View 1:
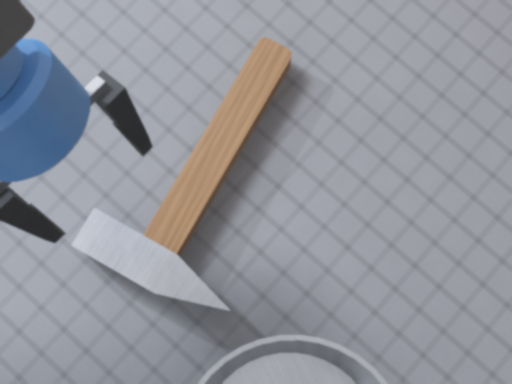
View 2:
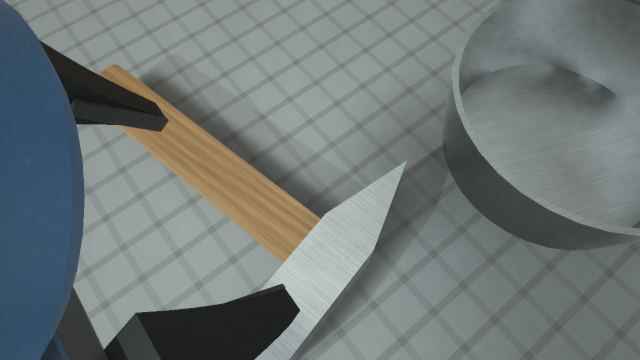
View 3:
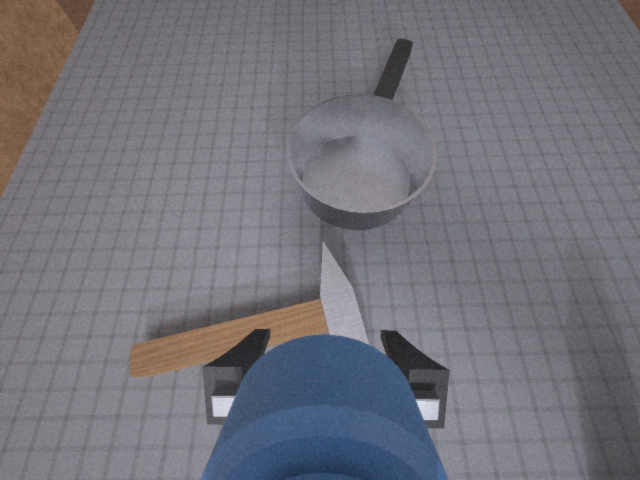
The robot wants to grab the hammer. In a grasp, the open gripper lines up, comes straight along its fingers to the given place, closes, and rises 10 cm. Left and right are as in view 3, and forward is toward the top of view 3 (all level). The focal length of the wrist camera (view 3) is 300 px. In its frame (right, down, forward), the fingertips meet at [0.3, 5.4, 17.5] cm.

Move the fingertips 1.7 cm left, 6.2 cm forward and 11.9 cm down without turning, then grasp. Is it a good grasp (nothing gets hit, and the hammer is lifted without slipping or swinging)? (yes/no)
no
